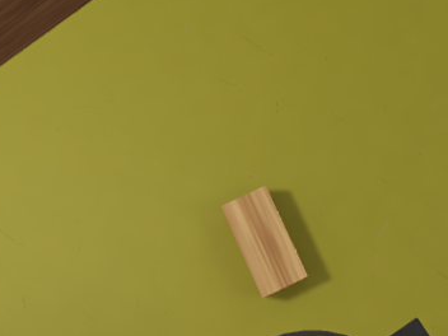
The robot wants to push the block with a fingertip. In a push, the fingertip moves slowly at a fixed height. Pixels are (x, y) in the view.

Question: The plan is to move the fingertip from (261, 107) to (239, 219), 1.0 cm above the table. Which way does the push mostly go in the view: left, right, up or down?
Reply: down

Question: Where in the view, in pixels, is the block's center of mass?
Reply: (265, 242)

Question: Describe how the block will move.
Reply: It slides, and turns counterclockwise by about 15° (seen from above).
